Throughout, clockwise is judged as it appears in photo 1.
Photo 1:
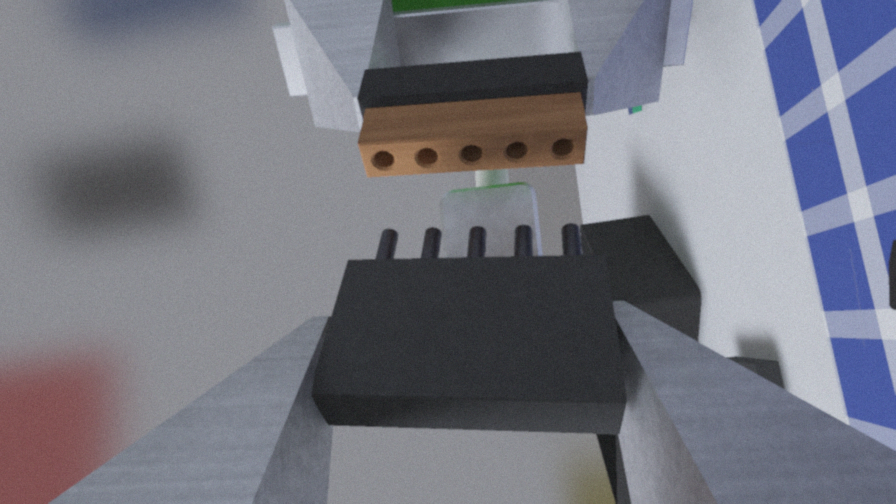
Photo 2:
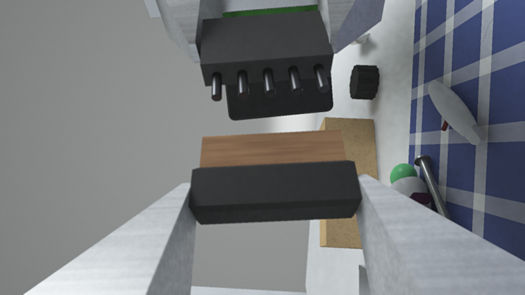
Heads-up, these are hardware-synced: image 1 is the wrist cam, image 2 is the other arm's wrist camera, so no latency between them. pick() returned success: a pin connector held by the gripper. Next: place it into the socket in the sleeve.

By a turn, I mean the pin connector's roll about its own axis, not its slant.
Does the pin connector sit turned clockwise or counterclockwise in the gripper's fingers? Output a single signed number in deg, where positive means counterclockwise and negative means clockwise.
4
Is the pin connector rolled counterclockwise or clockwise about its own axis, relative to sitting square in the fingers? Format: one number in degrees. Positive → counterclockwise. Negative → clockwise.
4
